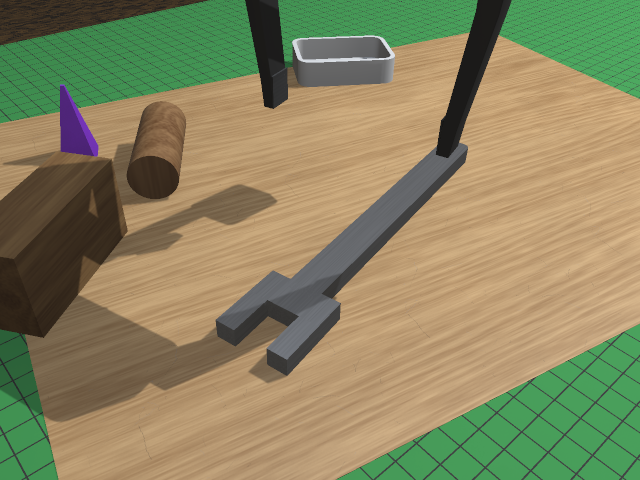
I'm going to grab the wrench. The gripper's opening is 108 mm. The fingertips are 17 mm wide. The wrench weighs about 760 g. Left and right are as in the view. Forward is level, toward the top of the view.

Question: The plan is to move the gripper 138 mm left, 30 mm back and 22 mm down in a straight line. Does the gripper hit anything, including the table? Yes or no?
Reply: No
